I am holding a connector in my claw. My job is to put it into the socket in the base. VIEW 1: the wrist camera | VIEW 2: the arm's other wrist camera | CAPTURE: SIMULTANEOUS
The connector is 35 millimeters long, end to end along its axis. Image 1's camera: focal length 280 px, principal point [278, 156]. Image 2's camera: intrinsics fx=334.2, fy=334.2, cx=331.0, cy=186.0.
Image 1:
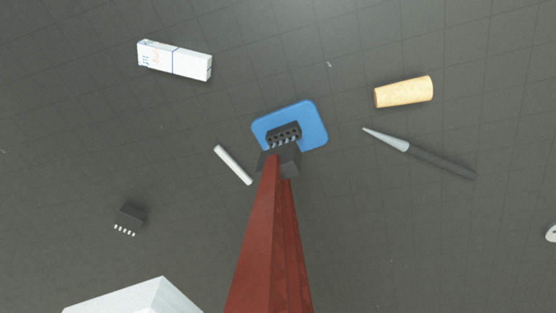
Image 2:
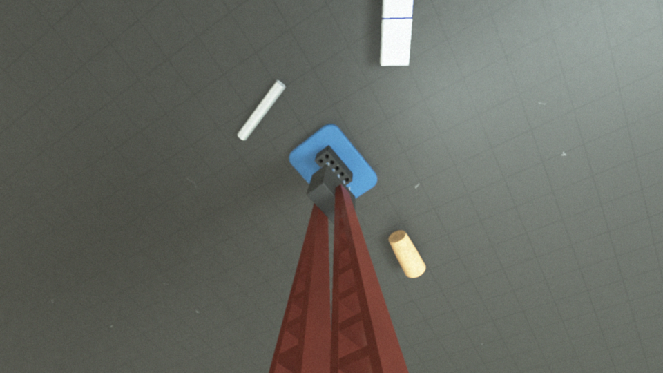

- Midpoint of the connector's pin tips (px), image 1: [282, 144]
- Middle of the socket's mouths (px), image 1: [283, 138]
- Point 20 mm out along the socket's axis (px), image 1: [280, 153]
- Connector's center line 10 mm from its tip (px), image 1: [281, 152]
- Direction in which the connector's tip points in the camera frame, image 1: [0.10, -0.57, 0.82]
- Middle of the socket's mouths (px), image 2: [333, 170]
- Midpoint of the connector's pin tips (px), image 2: [335, 178]
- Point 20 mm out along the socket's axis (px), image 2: [331, 184]
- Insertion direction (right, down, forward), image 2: [0.07, -0.45, 0.89]
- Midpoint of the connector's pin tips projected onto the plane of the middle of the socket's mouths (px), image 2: [336, 170]
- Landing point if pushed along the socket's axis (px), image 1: [283, 136]
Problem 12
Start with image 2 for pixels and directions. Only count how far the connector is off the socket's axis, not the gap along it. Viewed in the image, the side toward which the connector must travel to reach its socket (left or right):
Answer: Left
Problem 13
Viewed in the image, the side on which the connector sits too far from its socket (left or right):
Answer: Right
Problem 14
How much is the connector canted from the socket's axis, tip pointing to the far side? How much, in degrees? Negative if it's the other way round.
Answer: 0
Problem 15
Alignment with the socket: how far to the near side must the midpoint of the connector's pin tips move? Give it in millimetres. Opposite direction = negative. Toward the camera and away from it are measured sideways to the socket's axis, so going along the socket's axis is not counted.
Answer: 0
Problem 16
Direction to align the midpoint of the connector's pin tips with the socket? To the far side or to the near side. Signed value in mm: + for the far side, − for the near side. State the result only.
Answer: 0
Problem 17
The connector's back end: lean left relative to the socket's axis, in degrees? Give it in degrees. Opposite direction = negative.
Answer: 0
